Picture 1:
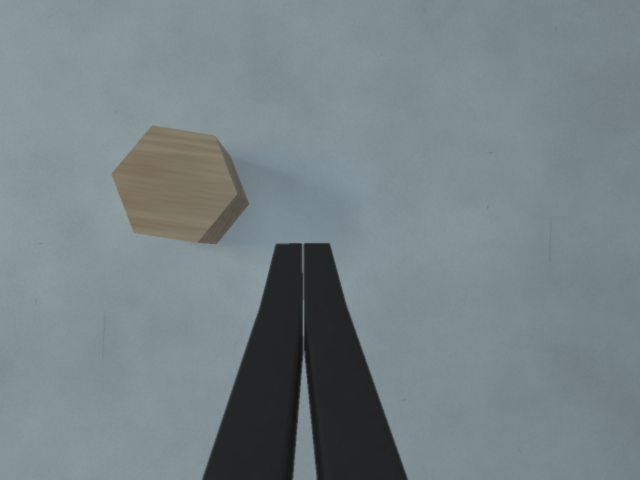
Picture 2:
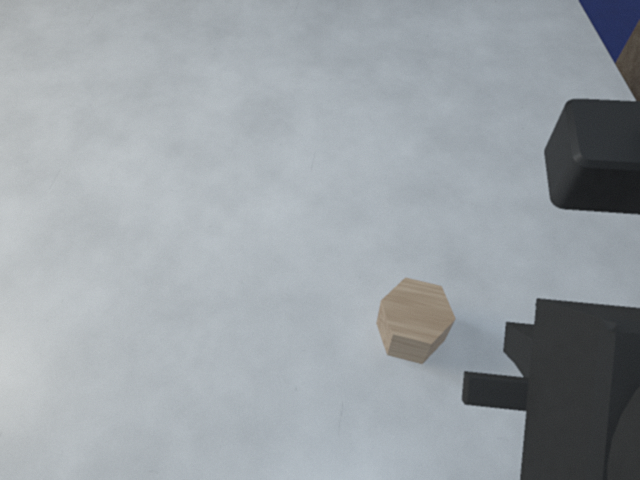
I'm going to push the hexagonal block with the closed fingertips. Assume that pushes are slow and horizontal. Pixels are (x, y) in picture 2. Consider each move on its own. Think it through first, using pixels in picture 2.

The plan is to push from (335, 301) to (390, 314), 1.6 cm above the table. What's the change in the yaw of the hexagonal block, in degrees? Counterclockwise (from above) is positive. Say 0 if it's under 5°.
Center of mass: (413, 321)
Looking along the push, its line passes 0.1 cm left of the center of mass.
That leaves almost no lever to turn it.
Answer: 0

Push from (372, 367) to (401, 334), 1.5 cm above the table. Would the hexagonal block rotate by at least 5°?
Center of mass: (413, 321)
The line of the push goes through the center of mass.
That leaves almost no lever to turn it.
Answer: No.

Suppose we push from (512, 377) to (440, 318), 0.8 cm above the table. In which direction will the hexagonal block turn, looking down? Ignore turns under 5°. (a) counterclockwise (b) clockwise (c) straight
Center of mass: (413, 321)
Looking along the push, its line passes 1.6 cm right of the center of mass.
Pushing on the right turns it counterclockwise.
Answer: a
